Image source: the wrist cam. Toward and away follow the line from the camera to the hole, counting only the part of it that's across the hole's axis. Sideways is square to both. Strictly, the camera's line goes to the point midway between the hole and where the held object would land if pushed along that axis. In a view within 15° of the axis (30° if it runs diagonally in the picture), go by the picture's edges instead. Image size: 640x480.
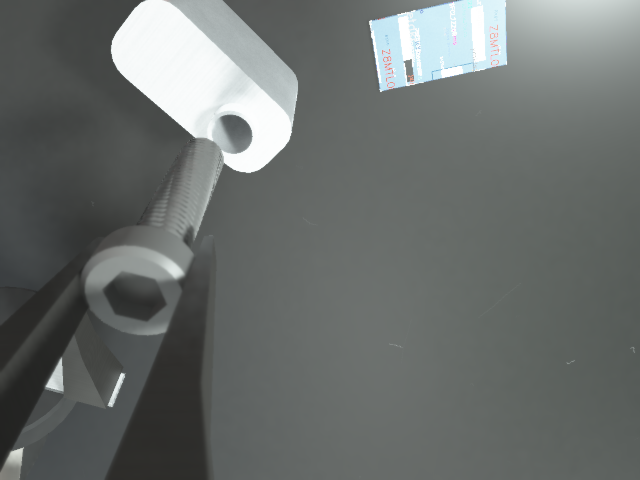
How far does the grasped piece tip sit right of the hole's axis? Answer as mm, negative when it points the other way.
-6
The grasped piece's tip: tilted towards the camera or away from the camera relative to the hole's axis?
Away
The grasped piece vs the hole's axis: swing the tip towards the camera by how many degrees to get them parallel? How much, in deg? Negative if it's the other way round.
+2
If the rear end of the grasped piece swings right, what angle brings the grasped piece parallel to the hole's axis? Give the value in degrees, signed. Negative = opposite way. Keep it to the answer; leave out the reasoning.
-1
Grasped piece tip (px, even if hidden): [202, 157]
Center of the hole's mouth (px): [232, 134]
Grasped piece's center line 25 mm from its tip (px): [189, 184]
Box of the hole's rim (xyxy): [211, 114, 252, 153]
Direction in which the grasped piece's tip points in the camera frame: [-0.02, -0.50, 0.87]
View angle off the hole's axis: 23 degrees
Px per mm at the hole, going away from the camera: 2.3
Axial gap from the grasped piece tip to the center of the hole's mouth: 24 mm
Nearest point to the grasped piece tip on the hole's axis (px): [222, 157]
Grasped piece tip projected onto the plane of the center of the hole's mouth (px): [214, 134]
